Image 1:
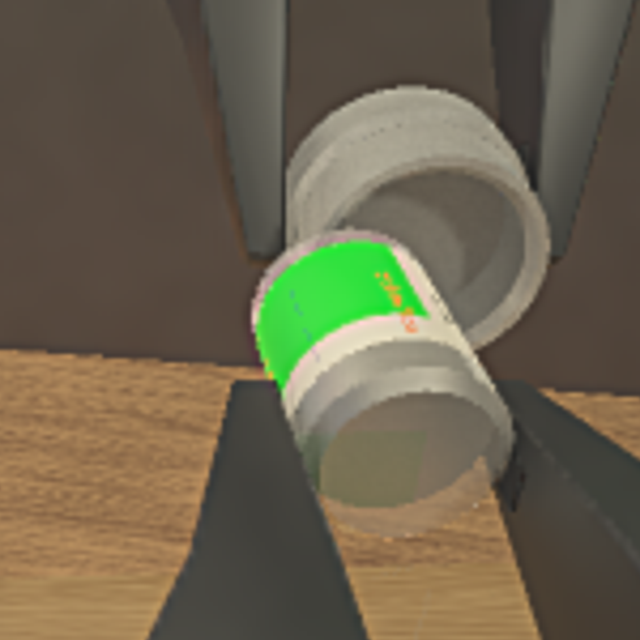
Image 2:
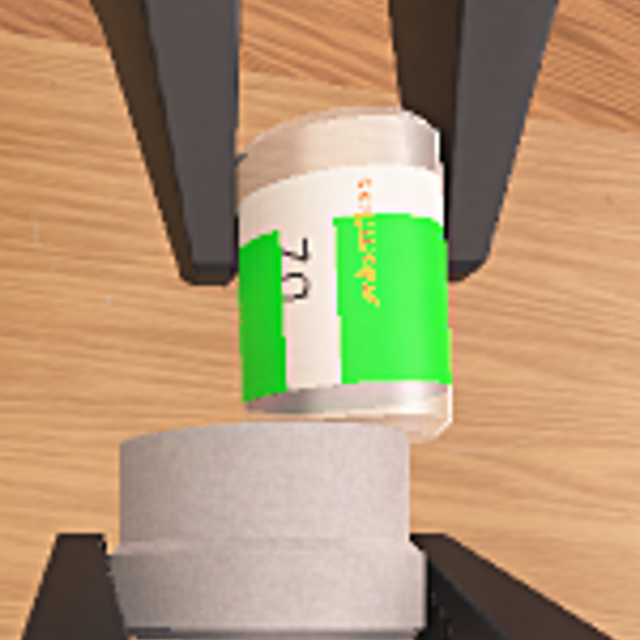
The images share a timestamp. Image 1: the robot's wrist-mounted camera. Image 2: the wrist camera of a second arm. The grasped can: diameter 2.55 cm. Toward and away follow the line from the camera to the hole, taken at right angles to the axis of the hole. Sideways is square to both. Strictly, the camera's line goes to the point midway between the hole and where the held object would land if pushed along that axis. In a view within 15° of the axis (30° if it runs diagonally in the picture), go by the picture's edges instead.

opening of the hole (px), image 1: [428, 267]
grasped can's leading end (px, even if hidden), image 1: [336, 302]
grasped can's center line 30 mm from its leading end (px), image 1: [389, 420]
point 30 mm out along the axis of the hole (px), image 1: [488, 385]
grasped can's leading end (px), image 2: [346, 444]
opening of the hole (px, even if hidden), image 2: [258, 443]
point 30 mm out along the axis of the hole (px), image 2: [256, 205]
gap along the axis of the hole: 0.6 mm
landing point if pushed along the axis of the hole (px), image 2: [346, 449]
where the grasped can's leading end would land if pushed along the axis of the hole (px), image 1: [335, 300]

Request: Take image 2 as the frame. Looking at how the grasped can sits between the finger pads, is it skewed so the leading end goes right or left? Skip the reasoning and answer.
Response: right

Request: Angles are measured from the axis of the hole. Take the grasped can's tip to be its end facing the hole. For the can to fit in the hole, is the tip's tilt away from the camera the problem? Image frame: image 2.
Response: Yes

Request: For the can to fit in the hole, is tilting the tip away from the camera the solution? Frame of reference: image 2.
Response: No

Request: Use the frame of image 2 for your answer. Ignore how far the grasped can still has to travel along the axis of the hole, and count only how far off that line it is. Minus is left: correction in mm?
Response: -10.5 mm

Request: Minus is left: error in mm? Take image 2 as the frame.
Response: 10.5 mm

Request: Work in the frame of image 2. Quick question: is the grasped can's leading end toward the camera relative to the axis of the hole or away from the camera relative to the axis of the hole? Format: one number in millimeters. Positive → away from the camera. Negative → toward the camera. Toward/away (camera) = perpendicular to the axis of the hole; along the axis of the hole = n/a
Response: 9.2

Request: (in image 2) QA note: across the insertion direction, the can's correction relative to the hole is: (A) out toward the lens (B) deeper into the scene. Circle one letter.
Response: A
